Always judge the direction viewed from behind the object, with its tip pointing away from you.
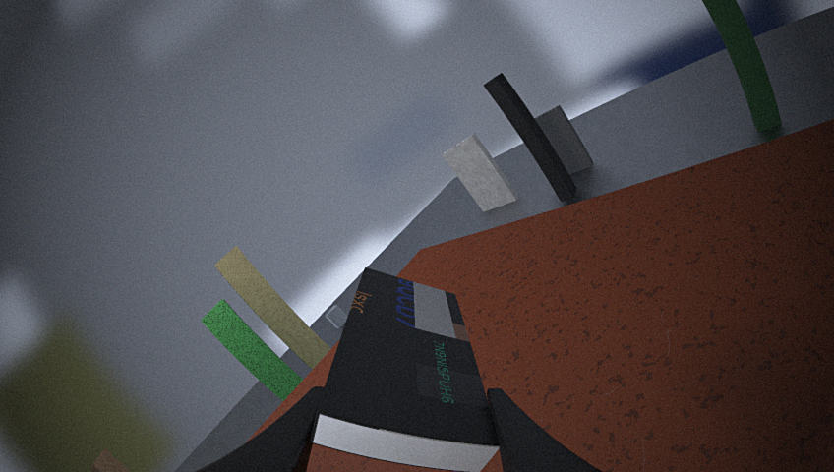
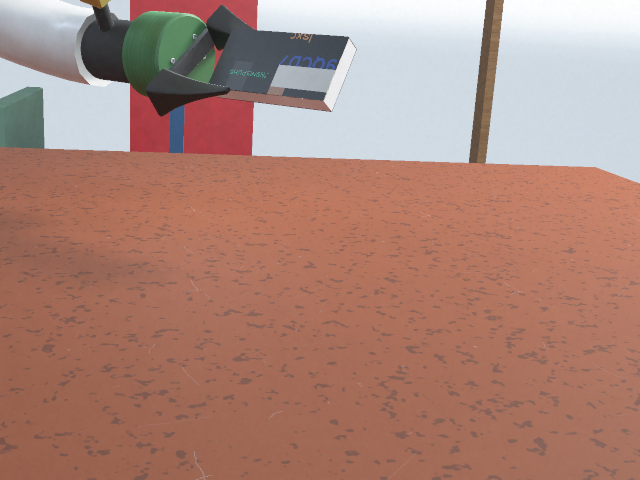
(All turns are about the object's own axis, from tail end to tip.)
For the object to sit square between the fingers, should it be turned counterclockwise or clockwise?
Counterclockwise

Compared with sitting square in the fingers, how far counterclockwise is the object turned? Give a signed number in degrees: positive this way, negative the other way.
-19
